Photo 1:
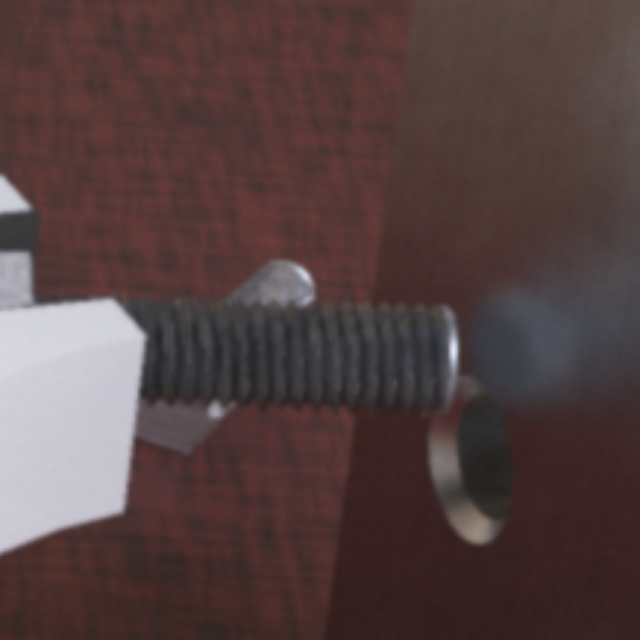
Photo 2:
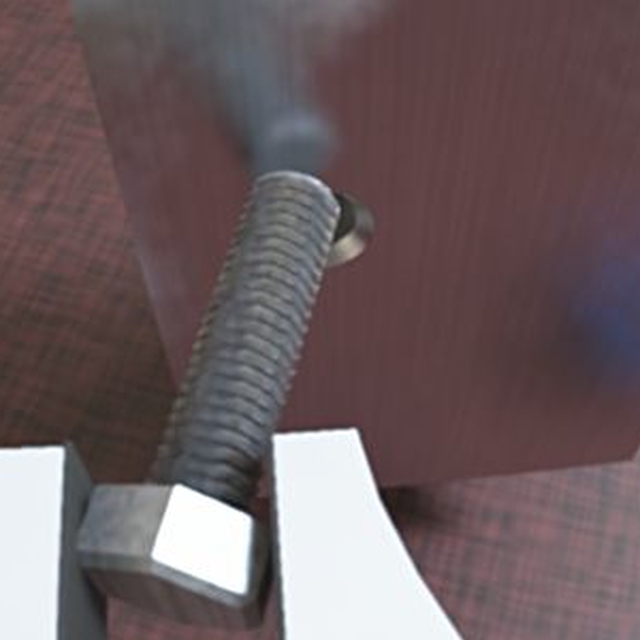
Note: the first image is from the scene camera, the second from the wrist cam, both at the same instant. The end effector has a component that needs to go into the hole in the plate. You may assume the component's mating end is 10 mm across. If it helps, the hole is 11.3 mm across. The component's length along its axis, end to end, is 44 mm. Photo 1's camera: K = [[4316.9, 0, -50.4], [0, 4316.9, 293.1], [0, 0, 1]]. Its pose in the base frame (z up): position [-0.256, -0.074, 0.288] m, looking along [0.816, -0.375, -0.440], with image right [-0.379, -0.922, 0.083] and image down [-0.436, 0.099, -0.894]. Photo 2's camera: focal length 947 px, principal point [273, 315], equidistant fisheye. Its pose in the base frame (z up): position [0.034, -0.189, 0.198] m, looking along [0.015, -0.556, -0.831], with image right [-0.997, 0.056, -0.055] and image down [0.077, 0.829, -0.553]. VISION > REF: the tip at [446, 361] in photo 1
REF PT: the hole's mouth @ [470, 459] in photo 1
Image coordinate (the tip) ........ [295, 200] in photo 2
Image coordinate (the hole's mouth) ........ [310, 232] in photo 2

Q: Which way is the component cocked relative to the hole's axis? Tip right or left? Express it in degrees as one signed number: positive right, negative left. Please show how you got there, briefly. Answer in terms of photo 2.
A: Tip at [295, 200]
30 mm back along its center line: [214, 452]
If it were straight, that would be at [318, 459]
The difference has a component of 104.1 px left
At about 11.19 px/mm, that's 104.1 / 11.19 = 9.3 mm
Its tail end leans asin(9.3 / 30) = 18° that way, so its tip points right
So: +18
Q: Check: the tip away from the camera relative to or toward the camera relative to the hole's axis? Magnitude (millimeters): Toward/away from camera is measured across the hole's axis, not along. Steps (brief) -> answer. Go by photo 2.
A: Photo 2: tip at [295, 200], hole at [310, 232]
Photo 1: tip at [446, 361], hole at [470, 459]
Let g be the gap along the axis, d the offset away from photo 2's camera, and s the offset to the right in photo 2
s ≈ -1.3 mm
In photo 2 it looks -3.5 mm out along the axis: 0.78 g + 0.62 d = -3.5
In photo 1 it looks -8.7 mm across the axis (down is positive): 0.87 d + 0.5 s = -8.7
Solving: g = 2.9 mm, d = -9.3 mm
So: Toward, 9.3 mm
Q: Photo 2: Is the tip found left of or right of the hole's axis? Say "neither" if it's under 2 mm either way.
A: neither
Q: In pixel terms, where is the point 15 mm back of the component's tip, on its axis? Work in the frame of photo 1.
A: [276, 355]
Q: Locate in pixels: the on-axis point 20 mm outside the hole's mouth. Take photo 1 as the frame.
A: [266, 485]
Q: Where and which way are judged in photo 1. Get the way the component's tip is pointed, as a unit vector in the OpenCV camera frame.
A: [0.99, 0.04, 0.10]
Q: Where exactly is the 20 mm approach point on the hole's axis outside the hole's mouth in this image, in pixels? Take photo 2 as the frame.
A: [325, 382]
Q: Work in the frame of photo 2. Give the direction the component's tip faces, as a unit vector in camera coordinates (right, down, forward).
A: [0.26, -0.82, 0.52]
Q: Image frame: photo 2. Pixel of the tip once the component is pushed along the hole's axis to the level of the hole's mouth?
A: [293, 180]
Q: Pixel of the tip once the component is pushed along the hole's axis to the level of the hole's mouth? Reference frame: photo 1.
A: [476, 357]
